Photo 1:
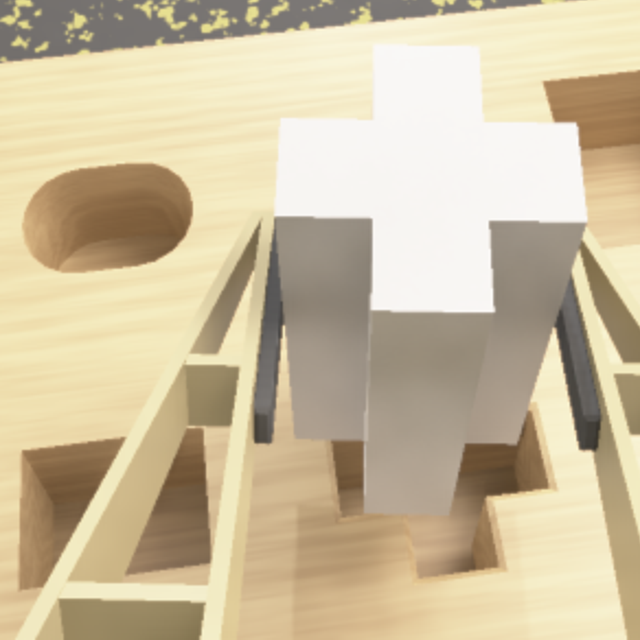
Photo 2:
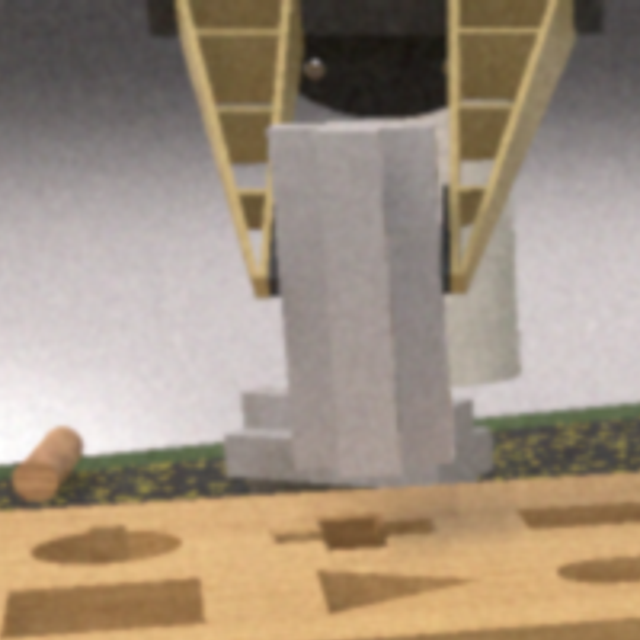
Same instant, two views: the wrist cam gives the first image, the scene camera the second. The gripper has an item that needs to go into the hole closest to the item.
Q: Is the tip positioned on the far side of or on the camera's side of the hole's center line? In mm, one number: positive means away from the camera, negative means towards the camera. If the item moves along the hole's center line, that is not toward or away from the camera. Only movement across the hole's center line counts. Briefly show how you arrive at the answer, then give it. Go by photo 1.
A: Photo 1: tip at [405, 401], hole at [439, 460]
Photo 2: tip at [375, 460], hole at [353, 531]
Let g be the gap along the axis, d the offset away from photo 1's camera, and s the offset to the right in photo 1
s ≈ -6.5 mm
In photo 1 it looks 7.2 mm out along the axis: 0.31 g + 0.95 d + 0.05 s = 7.2
In photo 2 it looks 14.7 mm out along the axis: 0.98 g - 0.22 d + 0.05 s = 14.7
Solving: g = 15.9 mm, d = 2.7 mm
Final answer: 2.7
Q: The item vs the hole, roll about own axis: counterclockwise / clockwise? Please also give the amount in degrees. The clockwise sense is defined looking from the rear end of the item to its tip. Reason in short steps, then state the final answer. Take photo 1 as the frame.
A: Across its tip, its midline runs from [296, 398] to [514, 403]
Matched to the hole, that would run from [297, 415] to [511, 386]
So it's rolled about 9° clockwise
Final answer: 9 degrees clockwise
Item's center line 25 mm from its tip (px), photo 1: [412, 334]
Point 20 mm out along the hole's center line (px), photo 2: [346, 439]
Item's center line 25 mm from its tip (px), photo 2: [367, 343]
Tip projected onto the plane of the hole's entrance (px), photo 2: [380, 533]
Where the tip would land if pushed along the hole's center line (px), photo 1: [401, 437]
